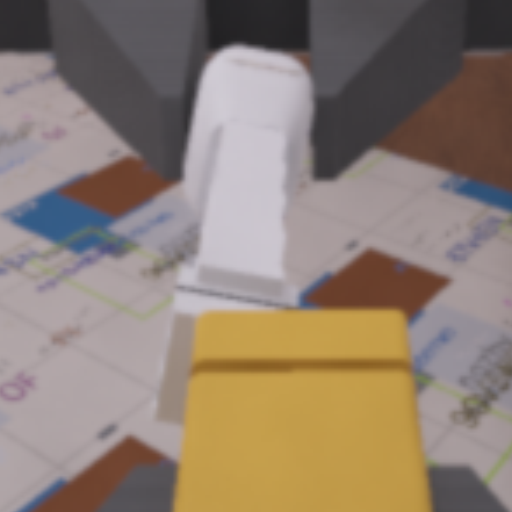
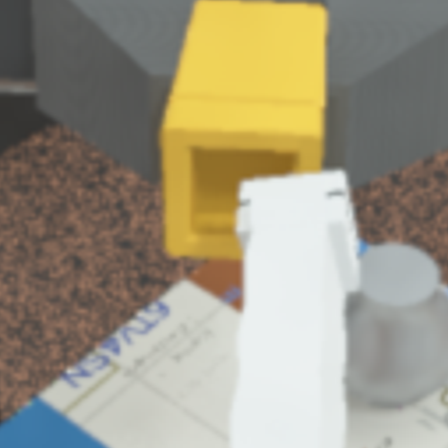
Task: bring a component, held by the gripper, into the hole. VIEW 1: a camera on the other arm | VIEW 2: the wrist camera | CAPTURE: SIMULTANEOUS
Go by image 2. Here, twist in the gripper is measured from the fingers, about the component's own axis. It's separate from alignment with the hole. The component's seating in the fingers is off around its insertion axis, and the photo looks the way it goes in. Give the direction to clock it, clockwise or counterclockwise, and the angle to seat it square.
clockwise, 12°
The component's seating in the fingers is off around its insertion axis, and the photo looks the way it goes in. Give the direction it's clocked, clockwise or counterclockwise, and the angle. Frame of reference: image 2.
counterclockwise, 12°
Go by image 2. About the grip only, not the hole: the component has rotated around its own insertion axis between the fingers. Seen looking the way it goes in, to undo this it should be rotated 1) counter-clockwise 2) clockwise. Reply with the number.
2
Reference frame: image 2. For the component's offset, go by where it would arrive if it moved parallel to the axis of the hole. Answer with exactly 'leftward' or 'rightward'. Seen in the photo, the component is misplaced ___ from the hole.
rightward
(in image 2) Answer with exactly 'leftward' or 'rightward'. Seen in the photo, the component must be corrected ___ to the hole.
leftward
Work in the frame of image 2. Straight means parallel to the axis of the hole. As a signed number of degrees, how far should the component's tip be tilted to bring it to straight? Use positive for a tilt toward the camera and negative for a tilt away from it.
-12°
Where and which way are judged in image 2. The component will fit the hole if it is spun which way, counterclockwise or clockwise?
clockwise
